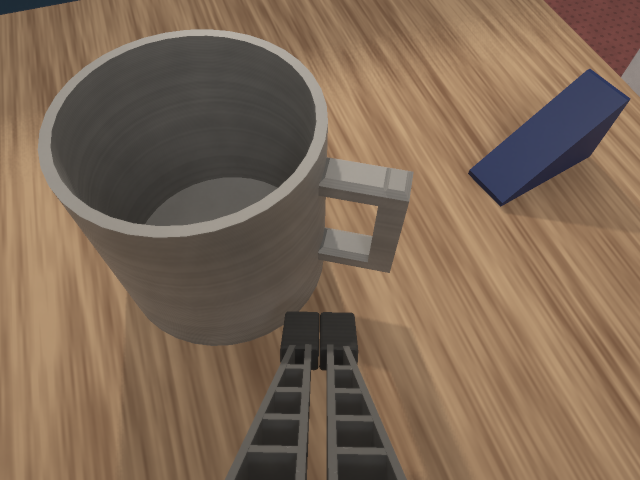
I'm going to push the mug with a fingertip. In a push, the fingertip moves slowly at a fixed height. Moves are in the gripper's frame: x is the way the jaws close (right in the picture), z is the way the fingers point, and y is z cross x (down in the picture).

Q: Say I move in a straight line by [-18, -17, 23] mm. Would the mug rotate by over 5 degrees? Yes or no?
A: No
